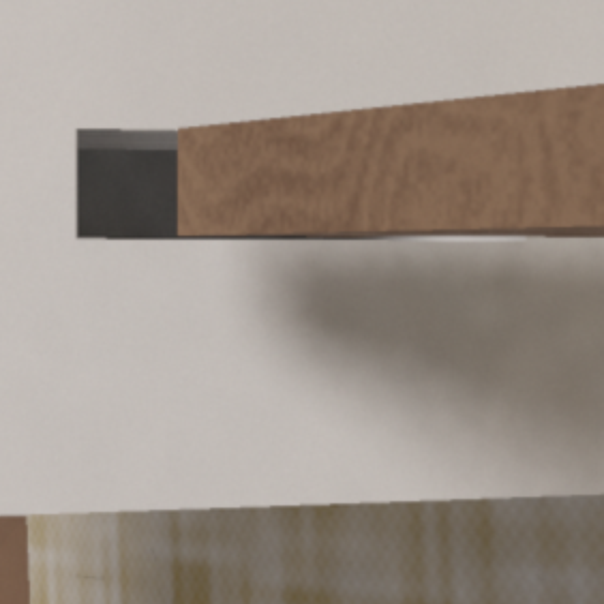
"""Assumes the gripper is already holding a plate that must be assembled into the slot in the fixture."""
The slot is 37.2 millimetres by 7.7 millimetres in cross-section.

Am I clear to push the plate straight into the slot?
Yes. It's lined up and straight, so guide it straight in.
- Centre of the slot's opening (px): (308, 186)
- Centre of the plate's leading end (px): (416, 184)
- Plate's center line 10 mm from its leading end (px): (520, 179)
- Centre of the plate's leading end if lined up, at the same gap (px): (415, 180)
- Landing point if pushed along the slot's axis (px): (308, 190)
